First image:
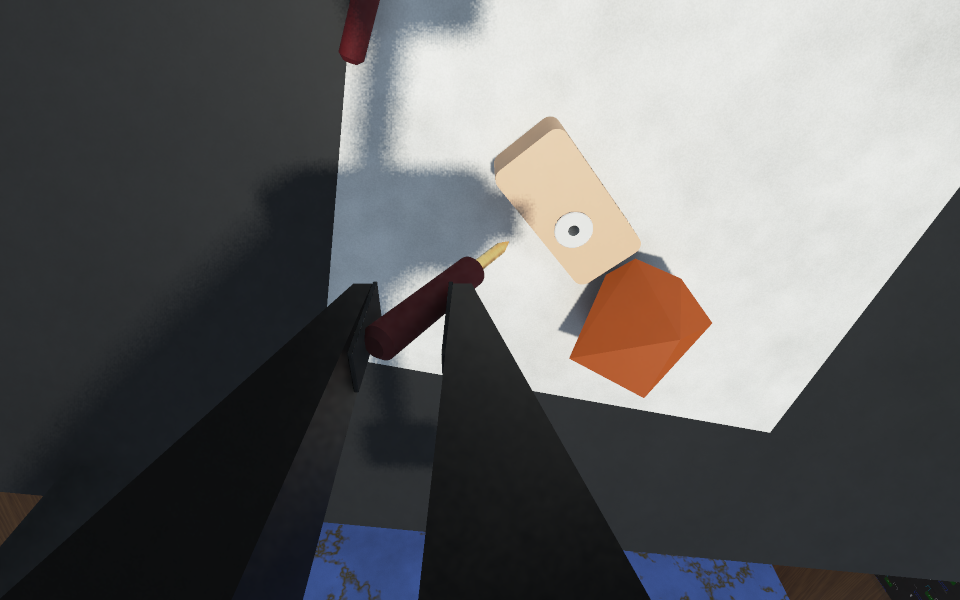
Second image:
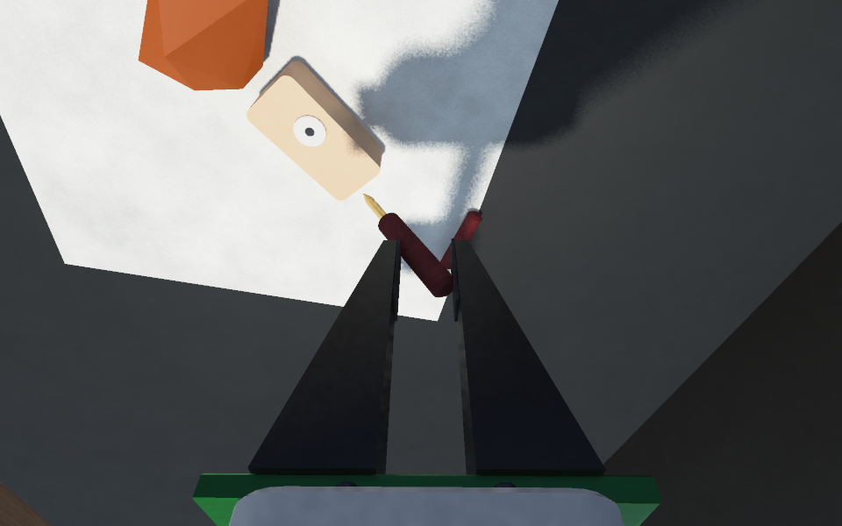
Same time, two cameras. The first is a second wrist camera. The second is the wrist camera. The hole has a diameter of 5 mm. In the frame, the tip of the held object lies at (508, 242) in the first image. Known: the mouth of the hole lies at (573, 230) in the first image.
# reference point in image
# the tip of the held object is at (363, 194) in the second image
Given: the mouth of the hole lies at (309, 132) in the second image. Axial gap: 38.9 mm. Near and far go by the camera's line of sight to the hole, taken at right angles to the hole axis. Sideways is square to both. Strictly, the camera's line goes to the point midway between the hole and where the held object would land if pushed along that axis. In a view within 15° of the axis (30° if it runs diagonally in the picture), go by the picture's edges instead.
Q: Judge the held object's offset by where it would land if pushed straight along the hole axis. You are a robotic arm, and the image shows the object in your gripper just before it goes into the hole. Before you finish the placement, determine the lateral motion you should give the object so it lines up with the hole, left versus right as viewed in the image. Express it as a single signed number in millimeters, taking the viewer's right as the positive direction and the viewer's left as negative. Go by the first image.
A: +26 mm

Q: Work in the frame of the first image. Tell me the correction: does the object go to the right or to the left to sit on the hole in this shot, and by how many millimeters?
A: To the right, 26 millimeters

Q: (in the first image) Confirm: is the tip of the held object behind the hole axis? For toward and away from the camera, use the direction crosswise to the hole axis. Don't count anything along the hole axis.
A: No

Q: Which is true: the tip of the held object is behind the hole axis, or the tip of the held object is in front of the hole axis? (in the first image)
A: In front

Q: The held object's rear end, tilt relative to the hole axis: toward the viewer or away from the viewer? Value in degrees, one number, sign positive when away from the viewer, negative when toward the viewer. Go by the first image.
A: -11

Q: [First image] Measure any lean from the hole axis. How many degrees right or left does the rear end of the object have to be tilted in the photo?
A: 29° right.

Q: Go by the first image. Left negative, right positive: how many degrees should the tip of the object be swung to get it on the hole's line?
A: -29°
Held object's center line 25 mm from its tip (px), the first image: (472, 270)
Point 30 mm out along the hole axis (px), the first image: (586, 262)
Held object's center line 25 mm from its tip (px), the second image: (387, 221)
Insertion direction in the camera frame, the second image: [0.01, -0.67, 0.74]
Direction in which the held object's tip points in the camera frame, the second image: [-0.50, -0.59, 0.64]
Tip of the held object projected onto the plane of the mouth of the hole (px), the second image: (371, 154)
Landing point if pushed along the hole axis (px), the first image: (503, 202)
